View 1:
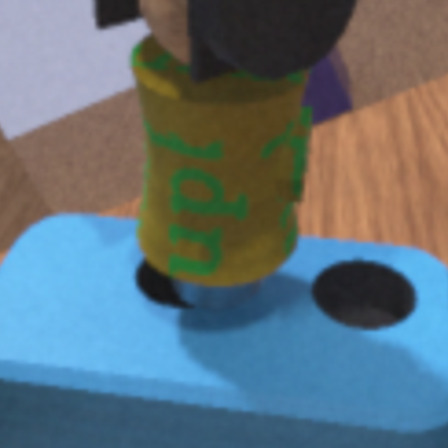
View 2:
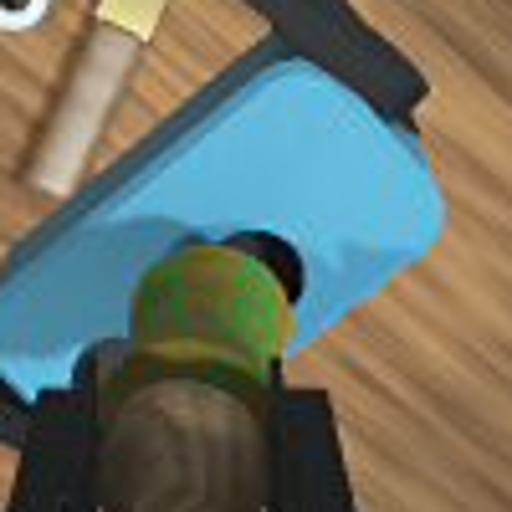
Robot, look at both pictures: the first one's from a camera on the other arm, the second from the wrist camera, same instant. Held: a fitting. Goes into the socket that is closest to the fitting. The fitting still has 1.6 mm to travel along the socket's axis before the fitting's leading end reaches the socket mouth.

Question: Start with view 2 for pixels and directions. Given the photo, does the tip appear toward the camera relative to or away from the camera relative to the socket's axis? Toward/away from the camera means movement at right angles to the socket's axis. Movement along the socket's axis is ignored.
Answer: away

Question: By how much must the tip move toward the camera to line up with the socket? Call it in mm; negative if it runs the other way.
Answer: 1.2

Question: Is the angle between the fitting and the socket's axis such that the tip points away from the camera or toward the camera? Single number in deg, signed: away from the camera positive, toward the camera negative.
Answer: 1
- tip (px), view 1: x=216, y=277
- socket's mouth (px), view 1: x=185, y=273
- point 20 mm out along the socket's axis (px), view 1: x=180, y=125
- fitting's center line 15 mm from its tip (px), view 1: x=219, y=170
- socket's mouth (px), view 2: x=253, y=277
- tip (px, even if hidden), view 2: x=214, y=292
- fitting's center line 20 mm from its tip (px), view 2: x=198, y=381
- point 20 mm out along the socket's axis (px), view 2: x=255, y=365
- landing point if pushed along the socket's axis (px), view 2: x=214, y=286
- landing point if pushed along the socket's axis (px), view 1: x=217, y=288

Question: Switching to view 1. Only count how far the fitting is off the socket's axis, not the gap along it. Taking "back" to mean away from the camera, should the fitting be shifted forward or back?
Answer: back
